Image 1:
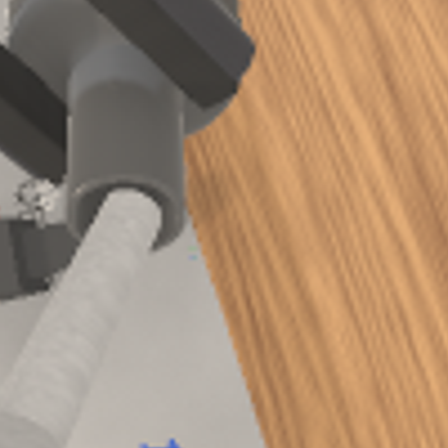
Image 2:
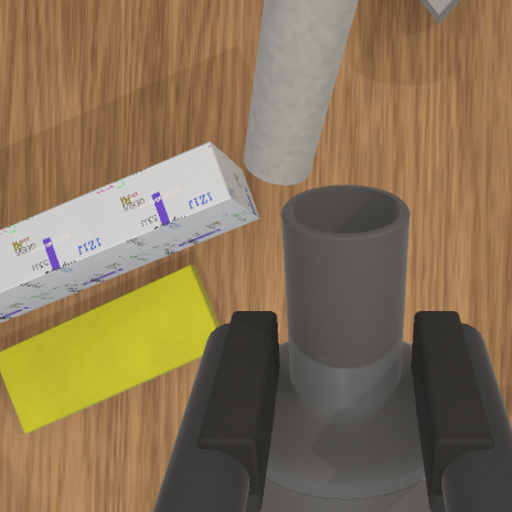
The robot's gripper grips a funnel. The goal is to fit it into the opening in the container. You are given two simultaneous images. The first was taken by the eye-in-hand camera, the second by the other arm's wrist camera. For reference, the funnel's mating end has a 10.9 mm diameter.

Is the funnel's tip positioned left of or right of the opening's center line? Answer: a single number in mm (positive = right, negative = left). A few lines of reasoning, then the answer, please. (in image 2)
Tip at (277, 164), opening at (345, 208)
Gap along the axis ≈ 10.6 mm
Pushed straight in, it lands at (281, 238)
Its miss has a component of 64.8 px left
Scale that way ≈ 6.94 px/mm
Offset = 64.8 / 6.94 = 9.3 mm
=> -9.3

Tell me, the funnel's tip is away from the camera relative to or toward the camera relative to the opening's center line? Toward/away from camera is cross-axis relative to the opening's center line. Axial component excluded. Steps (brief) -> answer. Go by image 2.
Image 2: tip at (277, 164), opening at (345, 208)
Image 1: tip at (133, 211), opening at (125, 218)
Let g be the gap along the axis, d the offset away from image 2's camera, and s the offset to the right in image 2
s ≈ -9.3 mm
In image 2 it looks 5.7 mm out along the axis: 0.91 g + 0.41 d + 0.02 s = 5.7
In image 1 it looks 1.1 mm across the axis (right is positive): 0.65 d - 0.76 s = 1.1
Solving: g = 10.6 mm, d = -9.2 mm
=> toward

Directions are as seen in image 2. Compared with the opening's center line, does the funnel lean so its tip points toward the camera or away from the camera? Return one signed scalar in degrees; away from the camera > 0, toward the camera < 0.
14

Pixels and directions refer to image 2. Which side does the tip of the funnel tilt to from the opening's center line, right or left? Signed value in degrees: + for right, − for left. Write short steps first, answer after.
Tip at (277, 164)
10 mm back along its center line: (291, 94)
If it were straight, that would be at (272, 84)
The difference has a component of 19.2 px right
At about 8.34 px/mm, that's 19.2 / 8.34 = 2.3 mm
Its tail end leans asin(2.3 / 10) = 13° that way, so its tip points left
=> -13
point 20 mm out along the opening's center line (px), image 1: (125, 317)
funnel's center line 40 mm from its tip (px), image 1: (30, 423)
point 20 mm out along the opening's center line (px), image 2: (345, 69)
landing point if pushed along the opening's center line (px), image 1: (133, 160)

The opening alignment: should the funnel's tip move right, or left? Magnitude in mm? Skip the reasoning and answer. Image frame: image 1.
left, 1.2 mm
